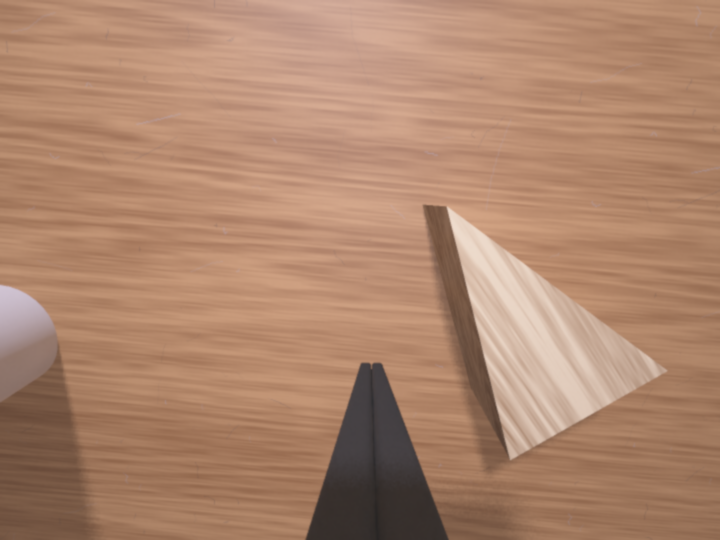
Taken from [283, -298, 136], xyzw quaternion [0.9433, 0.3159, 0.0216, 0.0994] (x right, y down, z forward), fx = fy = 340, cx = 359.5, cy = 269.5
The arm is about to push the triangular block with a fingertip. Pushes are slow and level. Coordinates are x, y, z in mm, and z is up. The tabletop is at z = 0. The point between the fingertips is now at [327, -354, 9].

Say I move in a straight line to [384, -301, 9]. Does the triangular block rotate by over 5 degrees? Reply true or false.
true

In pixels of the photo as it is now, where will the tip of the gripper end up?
[564, 362]

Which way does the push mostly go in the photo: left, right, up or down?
right

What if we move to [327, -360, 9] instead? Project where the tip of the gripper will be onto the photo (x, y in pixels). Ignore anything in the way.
[361, 389]

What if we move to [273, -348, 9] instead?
[269, 289]
